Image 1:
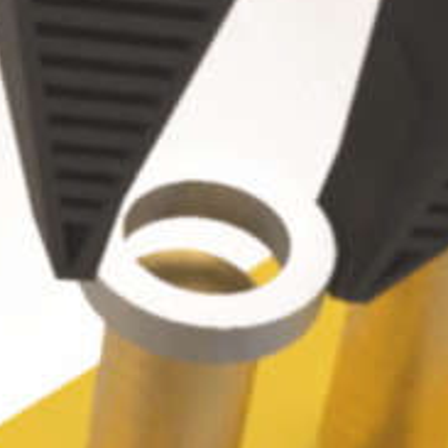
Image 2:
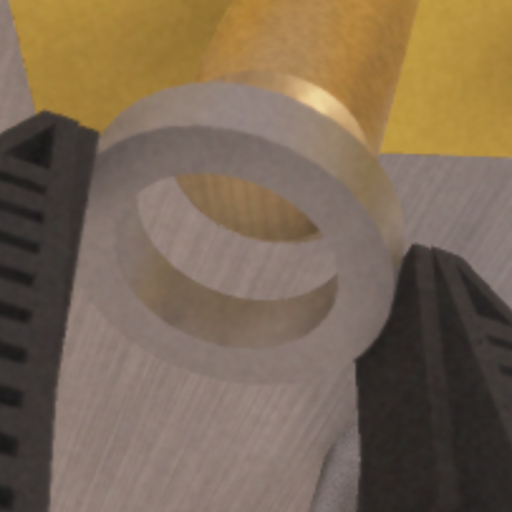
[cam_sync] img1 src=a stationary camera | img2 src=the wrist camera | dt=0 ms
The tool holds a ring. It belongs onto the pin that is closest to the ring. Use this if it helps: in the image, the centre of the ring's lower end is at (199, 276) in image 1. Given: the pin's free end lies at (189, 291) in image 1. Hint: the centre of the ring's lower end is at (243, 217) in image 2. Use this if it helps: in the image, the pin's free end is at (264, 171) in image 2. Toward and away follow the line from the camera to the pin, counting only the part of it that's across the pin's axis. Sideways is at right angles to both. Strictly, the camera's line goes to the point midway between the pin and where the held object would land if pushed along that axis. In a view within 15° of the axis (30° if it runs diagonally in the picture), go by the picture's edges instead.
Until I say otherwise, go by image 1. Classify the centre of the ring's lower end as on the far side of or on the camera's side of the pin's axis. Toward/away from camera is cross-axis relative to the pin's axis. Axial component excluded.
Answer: Camera's side
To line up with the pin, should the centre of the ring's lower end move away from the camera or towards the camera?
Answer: Away
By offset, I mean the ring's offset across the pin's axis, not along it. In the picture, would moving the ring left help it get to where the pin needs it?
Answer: Yes
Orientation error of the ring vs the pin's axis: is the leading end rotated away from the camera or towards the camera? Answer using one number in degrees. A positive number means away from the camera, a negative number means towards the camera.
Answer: +2.3
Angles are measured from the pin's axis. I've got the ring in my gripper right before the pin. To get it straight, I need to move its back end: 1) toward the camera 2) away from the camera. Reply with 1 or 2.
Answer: 2
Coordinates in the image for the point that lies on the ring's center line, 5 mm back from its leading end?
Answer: (205, 242)
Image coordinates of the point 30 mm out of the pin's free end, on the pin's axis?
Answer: (226, 71)
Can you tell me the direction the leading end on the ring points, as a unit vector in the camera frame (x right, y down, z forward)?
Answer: [-0.04, 0.71, 0.70]
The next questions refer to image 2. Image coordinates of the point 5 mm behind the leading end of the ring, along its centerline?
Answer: (227, 257)
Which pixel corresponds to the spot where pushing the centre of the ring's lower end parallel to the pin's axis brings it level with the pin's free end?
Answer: (254, 188)
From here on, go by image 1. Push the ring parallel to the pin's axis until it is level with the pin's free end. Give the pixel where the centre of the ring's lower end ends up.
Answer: (194, 304)
